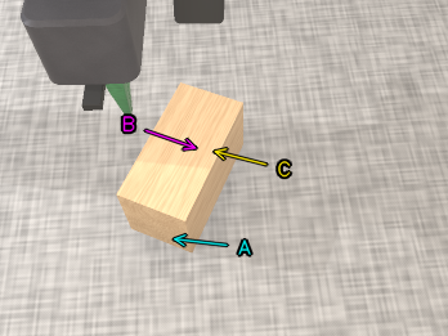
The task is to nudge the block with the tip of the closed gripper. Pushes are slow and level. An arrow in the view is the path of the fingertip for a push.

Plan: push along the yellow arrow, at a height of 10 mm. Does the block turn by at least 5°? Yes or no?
Yes
